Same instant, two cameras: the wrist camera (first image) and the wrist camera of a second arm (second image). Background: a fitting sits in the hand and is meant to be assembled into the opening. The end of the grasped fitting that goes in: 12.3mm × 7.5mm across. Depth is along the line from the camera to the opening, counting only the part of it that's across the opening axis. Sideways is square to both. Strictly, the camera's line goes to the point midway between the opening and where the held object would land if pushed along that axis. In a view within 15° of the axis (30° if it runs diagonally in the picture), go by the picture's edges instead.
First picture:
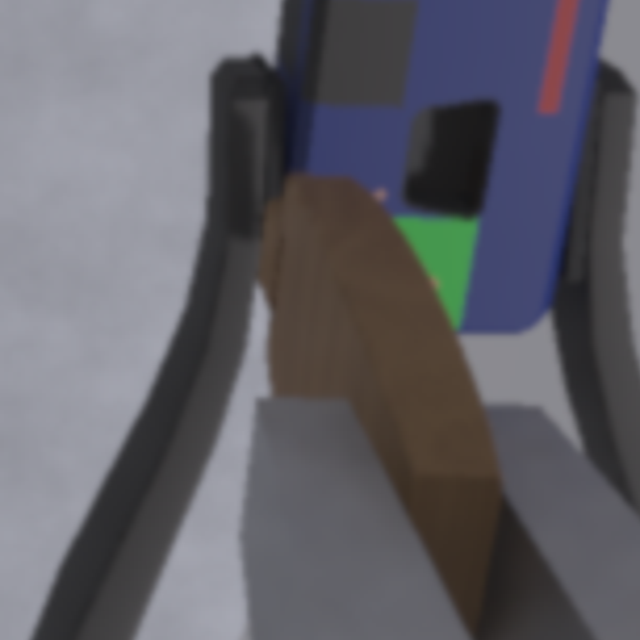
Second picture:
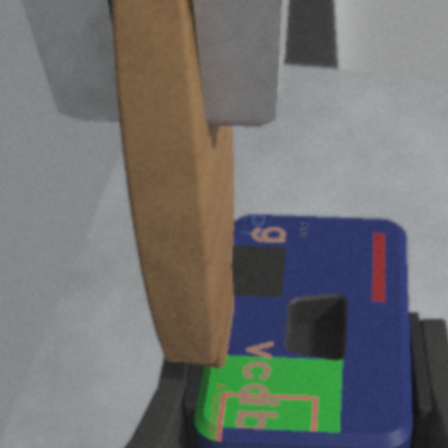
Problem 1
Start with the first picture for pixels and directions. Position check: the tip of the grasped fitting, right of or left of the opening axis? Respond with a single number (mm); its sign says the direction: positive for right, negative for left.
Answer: -16.9

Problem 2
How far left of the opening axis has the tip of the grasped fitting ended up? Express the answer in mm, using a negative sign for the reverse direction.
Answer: 16.9
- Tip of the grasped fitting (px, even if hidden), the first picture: (298, 242)
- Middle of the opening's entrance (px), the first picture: (449, 159)
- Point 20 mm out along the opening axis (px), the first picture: (503, 246)
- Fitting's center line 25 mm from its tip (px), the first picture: (349, 366)
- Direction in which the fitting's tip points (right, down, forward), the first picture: [0.00, -0.43, 0.90]
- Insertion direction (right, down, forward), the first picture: [0.00, -0.43, 0.90]
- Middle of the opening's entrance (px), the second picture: (316, 325)
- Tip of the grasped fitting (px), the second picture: (202, 335)
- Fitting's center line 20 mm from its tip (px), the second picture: (191, 222)
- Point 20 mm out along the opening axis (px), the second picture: (317, 218)
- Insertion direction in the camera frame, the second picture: [0.00, 0.74, 0.68]
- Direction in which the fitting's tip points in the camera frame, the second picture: [0.00, 0.74, 0.68]
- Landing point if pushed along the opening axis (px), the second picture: (205, 359)
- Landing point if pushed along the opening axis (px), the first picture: (290, 222)
